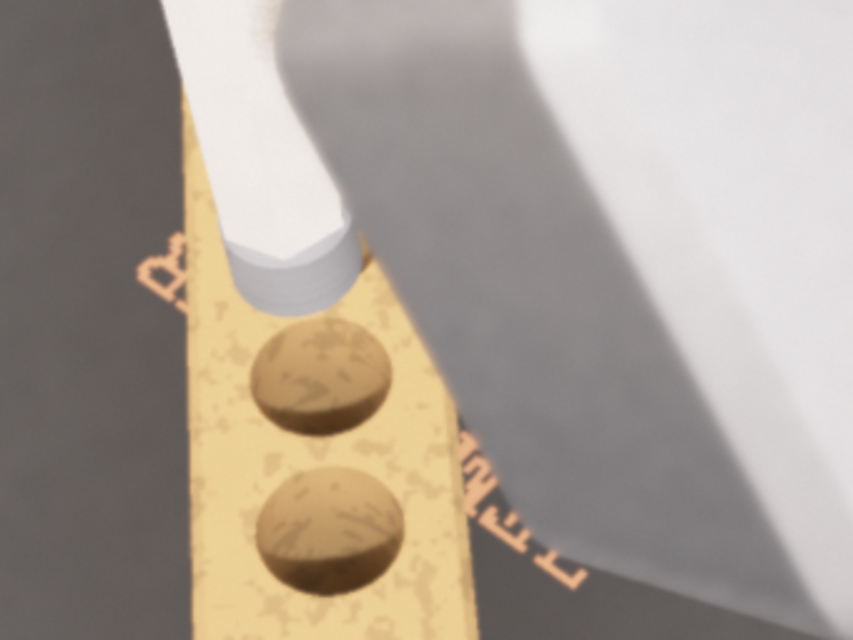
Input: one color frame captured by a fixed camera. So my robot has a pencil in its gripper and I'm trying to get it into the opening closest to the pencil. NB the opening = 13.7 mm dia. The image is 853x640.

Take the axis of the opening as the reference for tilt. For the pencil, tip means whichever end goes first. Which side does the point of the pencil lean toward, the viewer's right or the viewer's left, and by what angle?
The viewer's right, 4°
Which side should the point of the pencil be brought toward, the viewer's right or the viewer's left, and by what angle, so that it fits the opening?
The viewer's left, 4°
